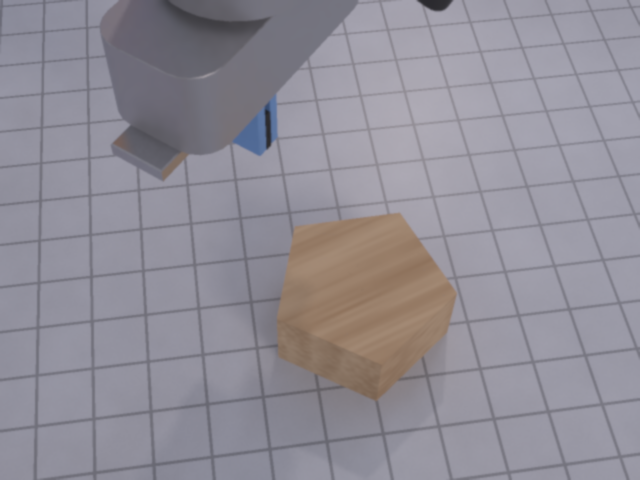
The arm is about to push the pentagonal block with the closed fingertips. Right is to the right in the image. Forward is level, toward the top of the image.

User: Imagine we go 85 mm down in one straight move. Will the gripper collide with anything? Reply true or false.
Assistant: true
